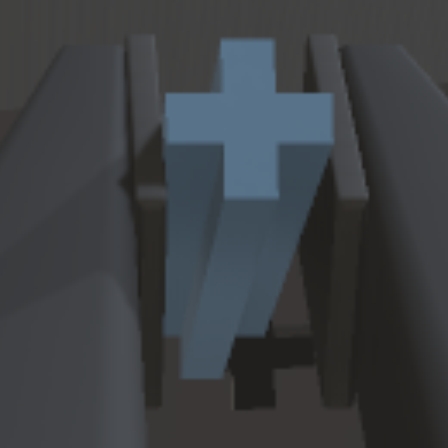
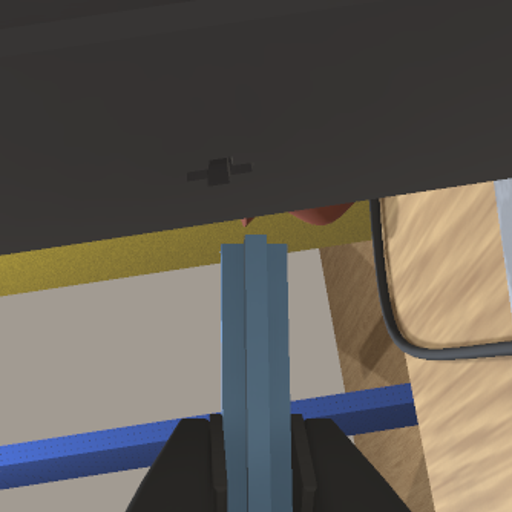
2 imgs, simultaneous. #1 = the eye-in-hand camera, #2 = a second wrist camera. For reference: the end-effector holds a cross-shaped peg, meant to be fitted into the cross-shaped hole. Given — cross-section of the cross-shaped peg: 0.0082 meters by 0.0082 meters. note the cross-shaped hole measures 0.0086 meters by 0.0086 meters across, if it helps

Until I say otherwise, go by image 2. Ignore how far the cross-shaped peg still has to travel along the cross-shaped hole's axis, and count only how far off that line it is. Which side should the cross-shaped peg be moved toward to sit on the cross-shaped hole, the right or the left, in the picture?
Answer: left

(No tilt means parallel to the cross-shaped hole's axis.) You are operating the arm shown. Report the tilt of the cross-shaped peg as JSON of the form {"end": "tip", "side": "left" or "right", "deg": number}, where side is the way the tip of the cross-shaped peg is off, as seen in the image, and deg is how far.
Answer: {"end": "tip", "side": "right", "deg": 8}

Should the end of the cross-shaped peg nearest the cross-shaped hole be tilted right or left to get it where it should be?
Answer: left

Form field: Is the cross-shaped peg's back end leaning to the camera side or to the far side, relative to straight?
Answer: The back end leans 4° to the camera side.

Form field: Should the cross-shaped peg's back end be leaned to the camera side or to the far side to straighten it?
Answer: The back end should be leaned 4° to the far side.

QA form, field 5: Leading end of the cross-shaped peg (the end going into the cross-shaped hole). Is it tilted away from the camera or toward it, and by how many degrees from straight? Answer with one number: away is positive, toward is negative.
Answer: 4°
